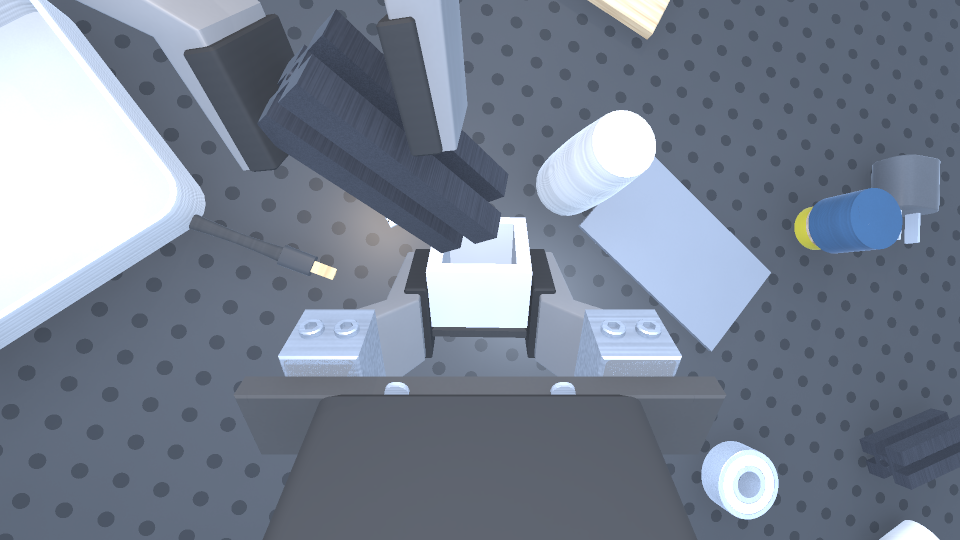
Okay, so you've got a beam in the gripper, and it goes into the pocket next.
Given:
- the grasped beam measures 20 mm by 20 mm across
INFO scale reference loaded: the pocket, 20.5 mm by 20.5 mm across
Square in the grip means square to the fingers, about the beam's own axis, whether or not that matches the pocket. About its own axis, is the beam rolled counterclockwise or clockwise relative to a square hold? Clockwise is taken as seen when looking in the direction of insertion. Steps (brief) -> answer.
Across its tip, its midline runs from (467, 246) to (480, 185)
Square in the fingers, that would run from (472, 244) to (475, 187)
So it's rolled about 10° clockwise
=> Clockwise
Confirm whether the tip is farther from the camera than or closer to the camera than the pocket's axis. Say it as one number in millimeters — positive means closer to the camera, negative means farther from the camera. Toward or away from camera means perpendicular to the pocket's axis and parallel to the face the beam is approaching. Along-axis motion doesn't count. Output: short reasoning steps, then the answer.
Tip at (474, 214), pocket at (480, 242)
Gap along the axis ≈ 10.6 mm
Pushed straight in, it lands at (474, 246)
Its miss has a component of 3.9 px closer to the camera
Scale that way ≈ 1.97 px/mm
Offset = 3.9 / 1.97 = 2.0 mm
=> 2.0
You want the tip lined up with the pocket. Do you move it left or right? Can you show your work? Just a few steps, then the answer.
Tip at (474, 214), pocket at (480, 242)
Gap along the axis ≈ 10.6 mm
Pushed straight in, it lands at (474, 246)
Its miss has a component of 5.4 px left
Scale that way ≈ 3.43 px/mm
Offset = 5.4 / 3.43 = 1.6 mm
=> Right
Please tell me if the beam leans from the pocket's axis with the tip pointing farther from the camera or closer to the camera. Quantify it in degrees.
Farther, 17°
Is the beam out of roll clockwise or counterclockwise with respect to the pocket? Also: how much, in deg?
Clockwise, 18°
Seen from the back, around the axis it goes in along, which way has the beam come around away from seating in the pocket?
Clockwise
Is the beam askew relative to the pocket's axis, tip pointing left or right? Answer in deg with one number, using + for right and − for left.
40
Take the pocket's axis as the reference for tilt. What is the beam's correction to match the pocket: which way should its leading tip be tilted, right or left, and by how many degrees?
Left, 40 degrees
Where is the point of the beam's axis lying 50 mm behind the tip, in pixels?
(307, 83)
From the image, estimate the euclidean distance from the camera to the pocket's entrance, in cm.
12.0 cm
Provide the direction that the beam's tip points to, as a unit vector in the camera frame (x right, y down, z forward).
[0.65, 0.43, 0.63]
